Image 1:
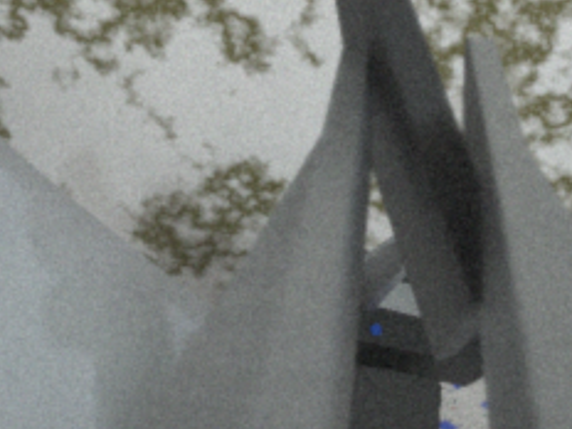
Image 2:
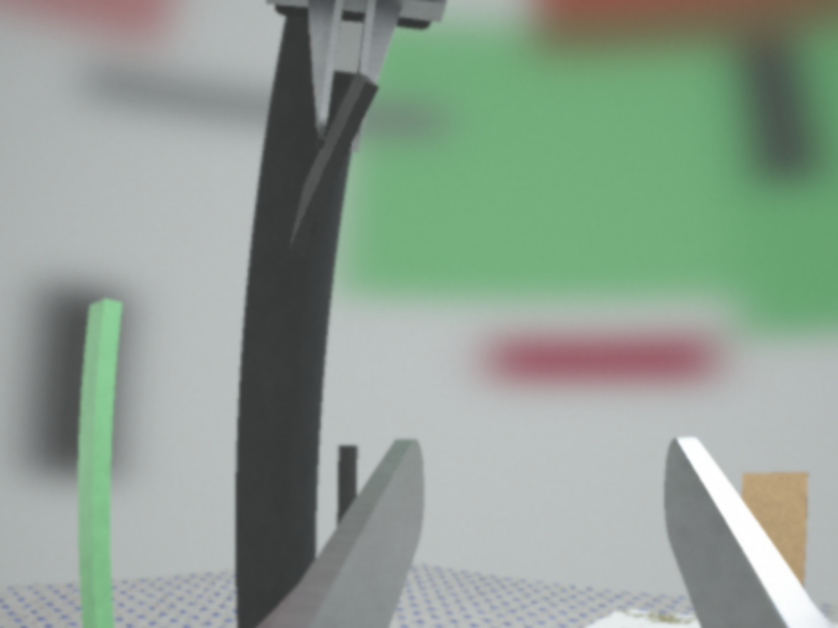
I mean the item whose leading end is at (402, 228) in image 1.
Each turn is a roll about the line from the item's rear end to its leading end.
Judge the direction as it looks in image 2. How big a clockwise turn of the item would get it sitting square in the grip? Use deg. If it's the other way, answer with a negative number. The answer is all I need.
-18.5
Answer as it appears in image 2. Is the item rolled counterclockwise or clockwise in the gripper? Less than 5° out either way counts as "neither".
clockwise
